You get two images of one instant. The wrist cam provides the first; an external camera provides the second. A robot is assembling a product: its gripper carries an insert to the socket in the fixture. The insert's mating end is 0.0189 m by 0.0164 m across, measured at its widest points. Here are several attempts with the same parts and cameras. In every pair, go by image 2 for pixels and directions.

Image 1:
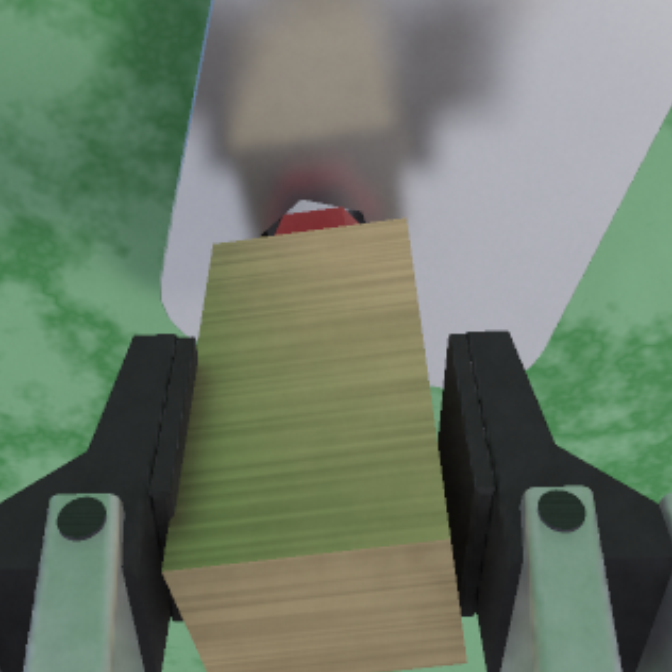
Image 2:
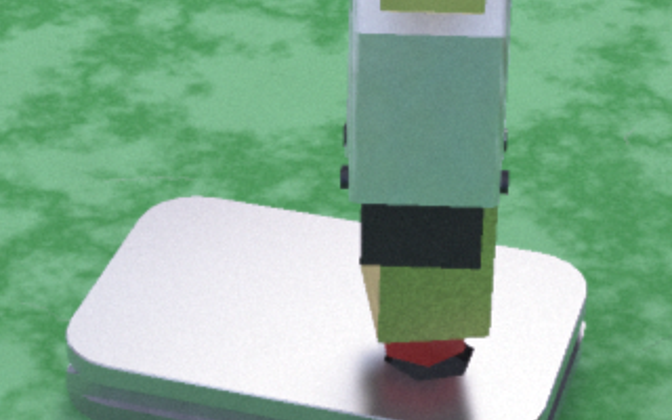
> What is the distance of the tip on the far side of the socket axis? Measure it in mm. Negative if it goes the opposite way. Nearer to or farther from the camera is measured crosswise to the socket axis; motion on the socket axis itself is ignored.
0.4
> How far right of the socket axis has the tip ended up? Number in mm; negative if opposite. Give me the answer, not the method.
-1.7
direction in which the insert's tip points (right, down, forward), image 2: [0.00, 0.84, 0.54]
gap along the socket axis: 2.9 mm

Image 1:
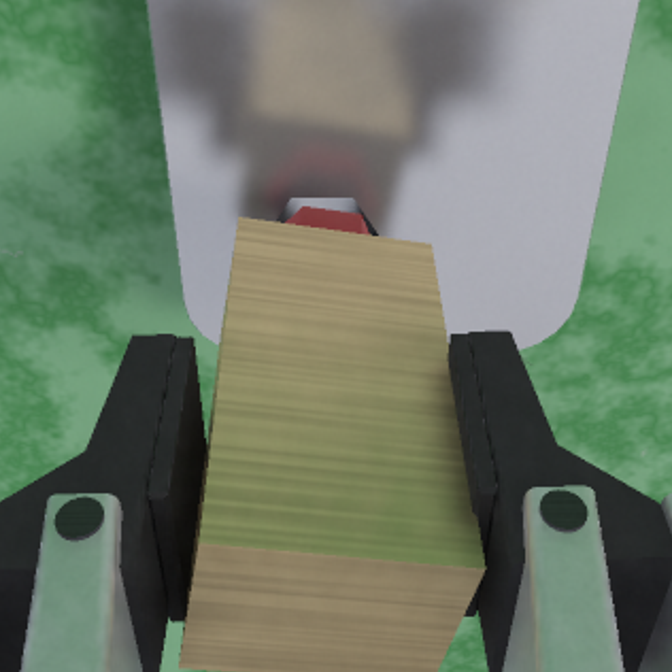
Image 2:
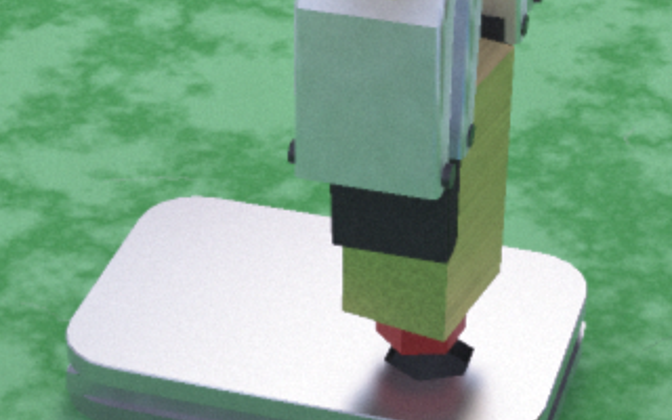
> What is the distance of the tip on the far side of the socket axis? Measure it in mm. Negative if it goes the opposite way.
0.5
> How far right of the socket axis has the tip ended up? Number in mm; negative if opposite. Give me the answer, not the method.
-2.1
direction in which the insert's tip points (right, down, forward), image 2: [0.00, 0.84, 0.54]
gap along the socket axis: 5.1 mm

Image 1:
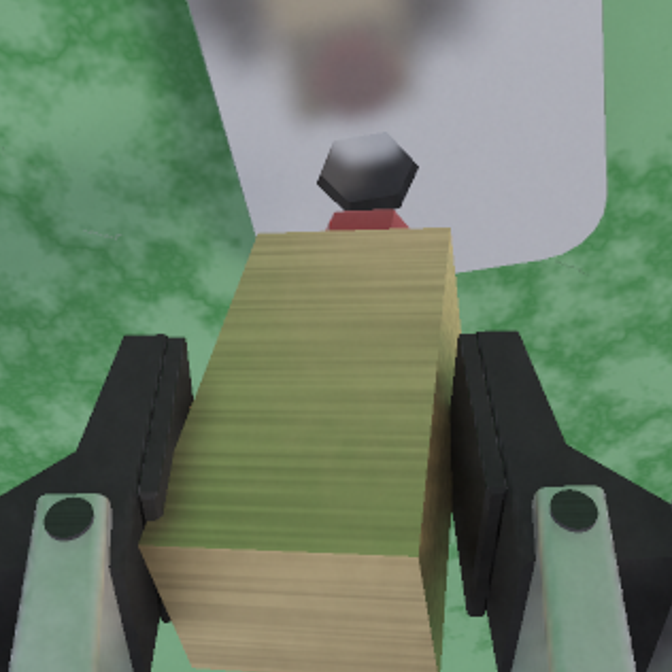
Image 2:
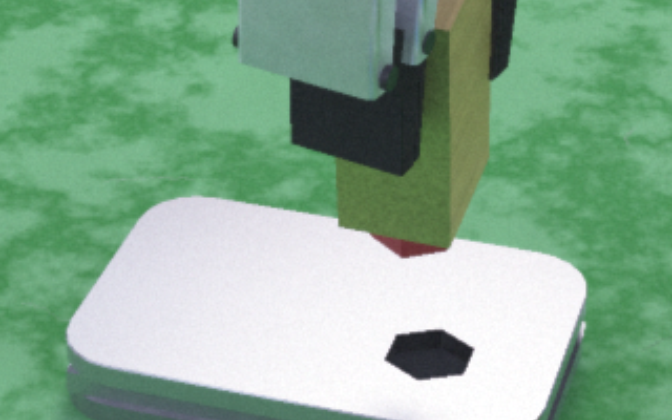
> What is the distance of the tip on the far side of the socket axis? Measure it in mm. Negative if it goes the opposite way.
1.1
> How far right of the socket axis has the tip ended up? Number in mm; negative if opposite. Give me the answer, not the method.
-4.0
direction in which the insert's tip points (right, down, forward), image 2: [0.06, 0.74, 0.67]
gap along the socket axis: 29.8 mm

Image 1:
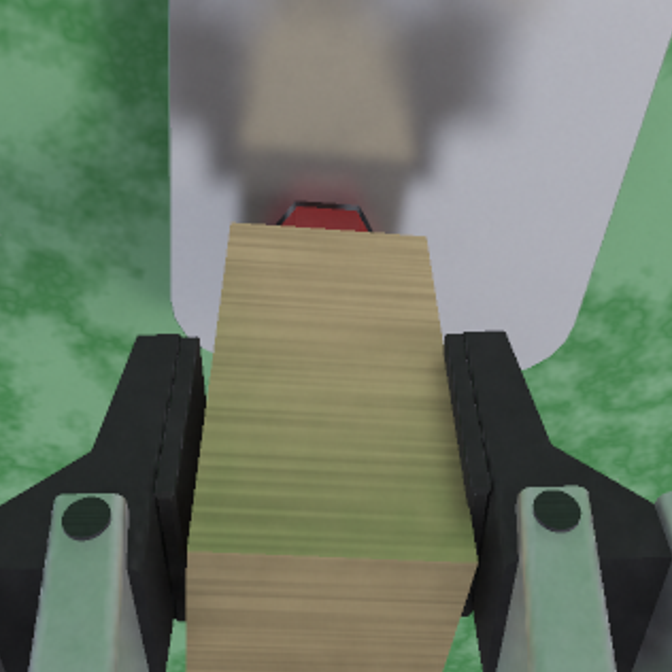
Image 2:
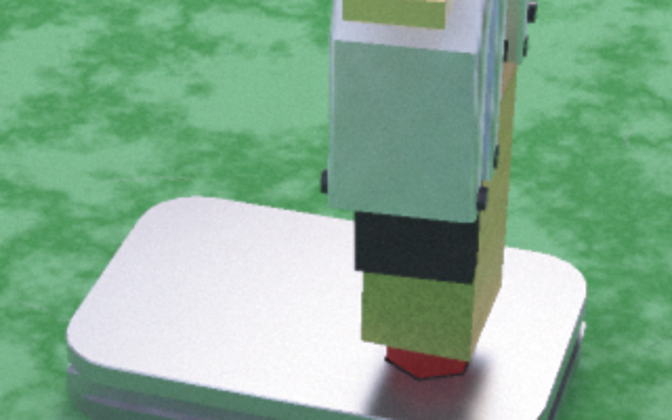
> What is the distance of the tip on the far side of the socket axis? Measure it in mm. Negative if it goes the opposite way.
-0.1
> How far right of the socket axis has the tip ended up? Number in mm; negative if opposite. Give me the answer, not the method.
0.1
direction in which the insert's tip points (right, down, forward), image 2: [0.00, 0.84, 0.54]
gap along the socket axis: 0.2 mm

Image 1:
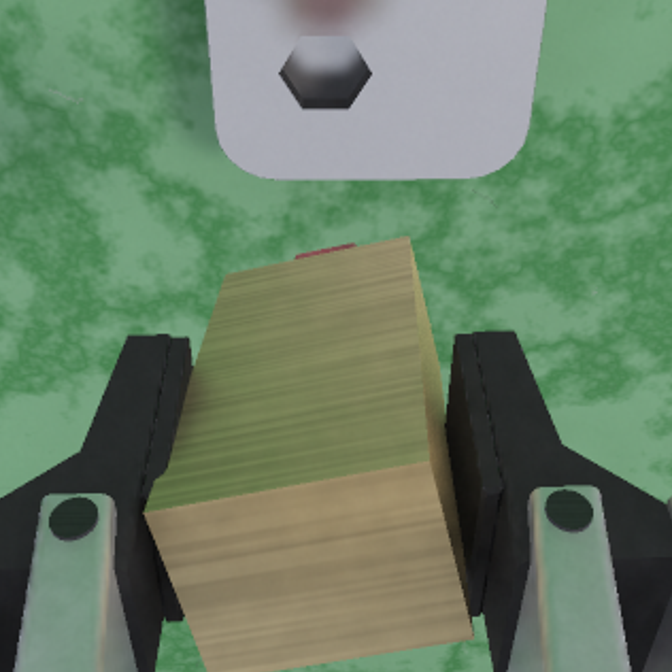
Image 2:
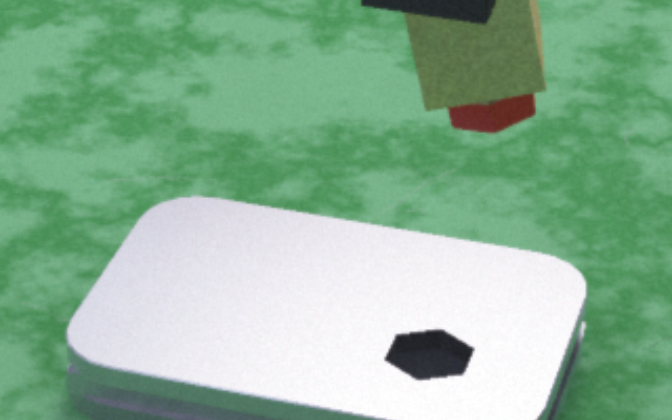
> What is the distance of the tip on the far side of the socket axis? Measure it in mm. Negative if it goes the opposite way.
-0.7
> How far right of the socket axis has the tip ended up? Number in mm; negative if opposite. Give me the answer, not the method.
10.3
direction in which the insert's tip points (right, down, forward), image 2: [0.23, 0.83, 0.51]
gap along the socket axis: 59.3 mm

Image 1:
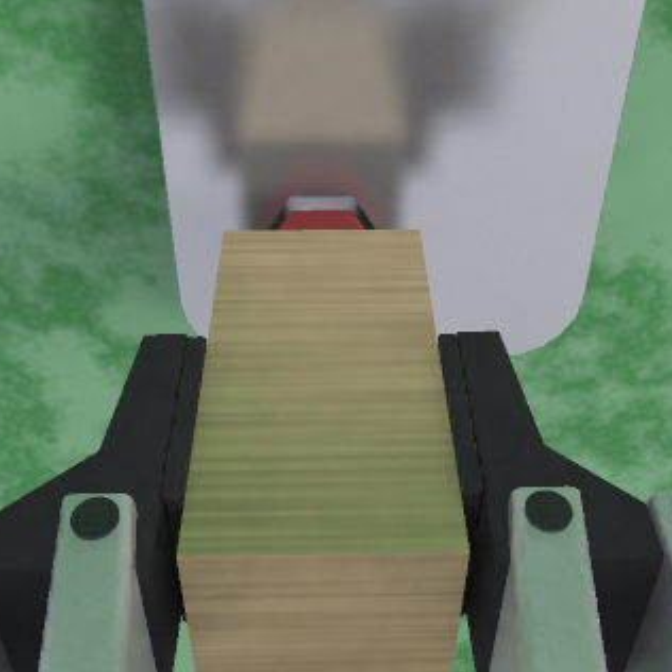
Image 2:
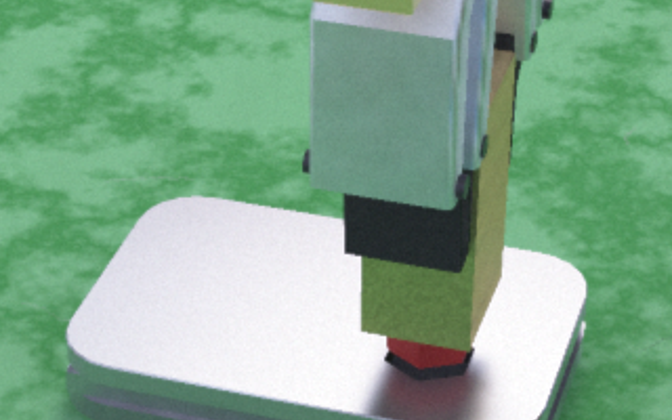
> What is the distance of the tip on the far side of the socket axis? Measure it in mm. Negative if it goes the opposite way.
0.0
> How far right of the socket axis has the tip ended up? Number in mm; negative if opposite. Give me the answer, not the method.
0.0
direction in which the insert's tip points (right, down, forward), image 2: [0.00, 0.84, 0.54]
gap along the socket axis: 2.5 mm
